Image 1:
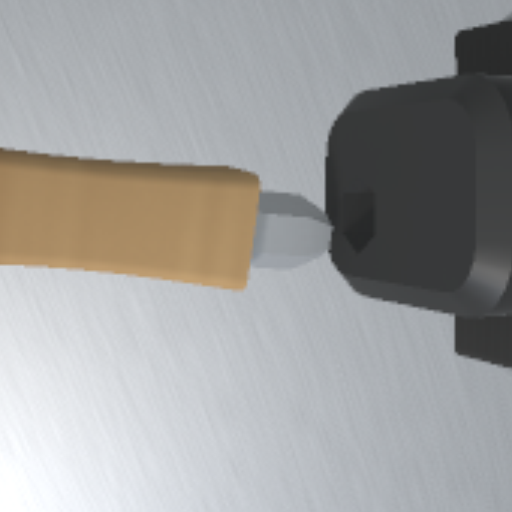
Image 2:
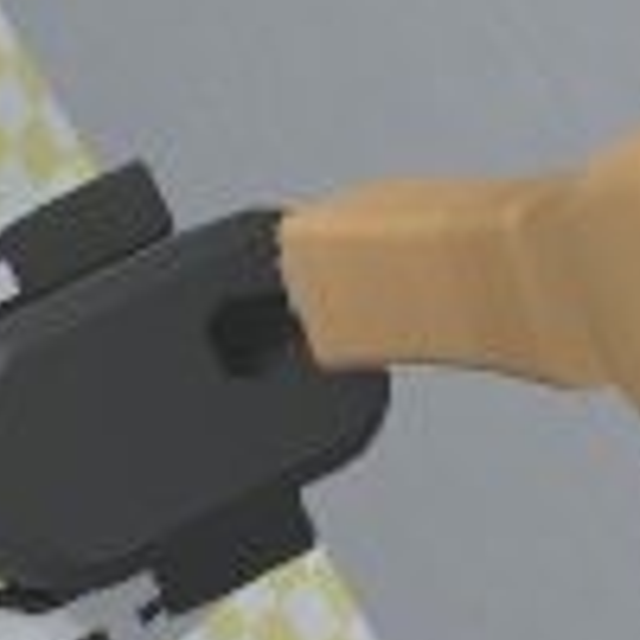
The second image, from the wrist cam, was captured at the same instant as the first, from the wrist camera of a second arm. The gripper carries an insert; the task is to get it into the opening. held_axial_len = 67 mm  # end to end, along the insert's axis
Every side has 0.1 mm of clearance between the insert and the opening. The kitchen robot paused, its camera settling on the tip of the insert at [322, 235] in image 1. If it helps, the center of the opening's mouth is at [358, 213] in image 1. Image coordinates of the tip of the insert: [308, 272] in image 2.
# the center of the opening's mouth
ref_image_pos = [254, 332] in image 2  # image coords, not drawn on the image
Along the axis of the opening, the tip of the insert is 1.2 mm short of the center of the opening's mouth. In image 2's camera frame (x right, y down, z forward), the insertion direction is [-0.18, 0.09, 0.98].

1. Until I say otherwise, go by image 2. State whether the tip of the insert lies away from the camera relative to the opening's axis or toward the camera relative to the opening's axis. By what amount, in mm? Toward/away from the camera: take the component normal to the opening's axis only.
4.3 mm away
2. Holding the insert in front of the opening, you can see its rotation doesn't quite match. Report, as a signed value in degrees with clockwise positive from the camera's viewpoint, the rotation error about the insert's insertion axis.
+6 degrees
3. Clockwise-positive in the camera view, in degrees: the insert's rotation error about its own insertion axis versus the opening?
6°
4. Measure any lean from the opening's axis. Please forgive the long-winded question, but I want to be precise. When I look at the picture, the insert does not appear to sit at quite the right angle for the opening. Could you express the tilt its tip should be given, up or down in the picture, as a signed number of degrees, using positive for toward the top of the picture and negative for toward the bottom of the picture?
-5°
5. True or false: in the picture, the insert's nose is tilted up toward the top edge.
True
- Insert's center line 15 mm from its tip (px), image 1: [172, 220]
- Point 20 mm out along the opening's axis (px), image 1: [146, 216]
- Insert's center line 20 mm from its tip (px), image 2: [442, 272]
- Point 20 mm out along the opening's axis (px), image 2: [367, 311]
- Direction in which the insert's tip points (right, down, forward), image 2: [-0.23, 0.01, 0.97]
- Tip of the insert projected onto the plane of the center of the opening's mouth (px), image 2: [302, 273]
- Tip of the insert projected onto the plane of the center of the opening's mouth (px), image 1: [334, 234]
